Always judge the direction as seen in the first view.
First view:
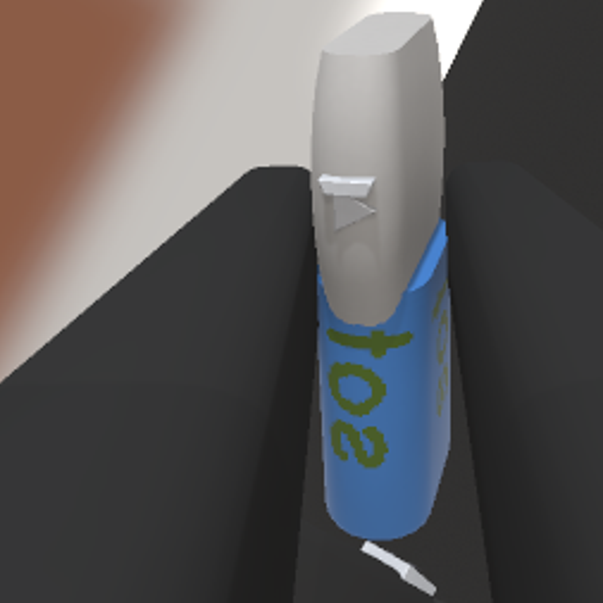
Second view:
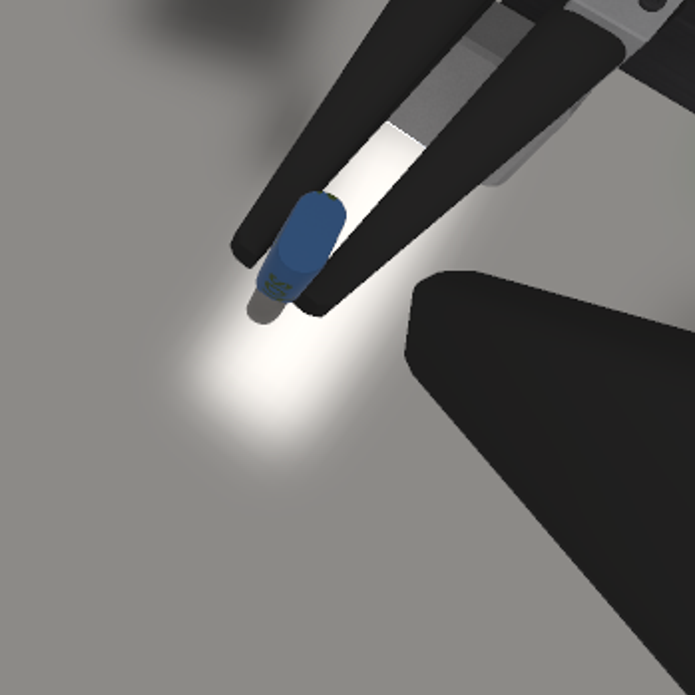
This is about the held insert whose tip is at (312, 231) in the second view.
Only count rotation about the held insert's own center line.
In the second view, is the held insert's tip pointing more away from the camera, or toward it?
toward
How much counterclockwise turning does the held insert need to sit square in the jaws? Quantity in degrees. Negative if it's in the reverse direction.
+14
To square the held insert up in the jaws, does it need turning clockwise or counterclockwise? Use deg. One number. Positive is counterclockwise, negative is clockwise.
+14
